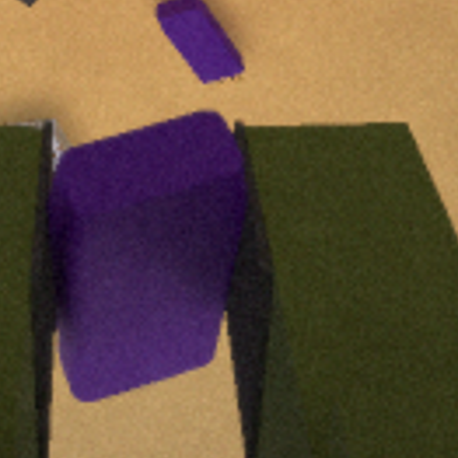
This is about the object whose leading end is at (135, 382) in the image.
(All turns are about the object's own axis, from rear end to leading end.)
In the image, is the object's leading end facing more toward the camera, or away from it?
away

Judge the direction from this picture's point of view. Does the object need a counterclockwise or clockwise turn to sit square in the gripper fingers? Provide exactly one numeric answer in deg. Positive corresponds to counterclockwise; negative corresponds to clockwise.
-19

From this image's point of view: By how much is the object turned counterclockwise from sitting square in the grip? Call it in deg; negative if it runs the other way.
19

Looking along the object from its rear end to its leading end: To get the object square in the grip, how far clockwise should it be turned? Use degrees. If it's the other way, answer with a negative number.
19
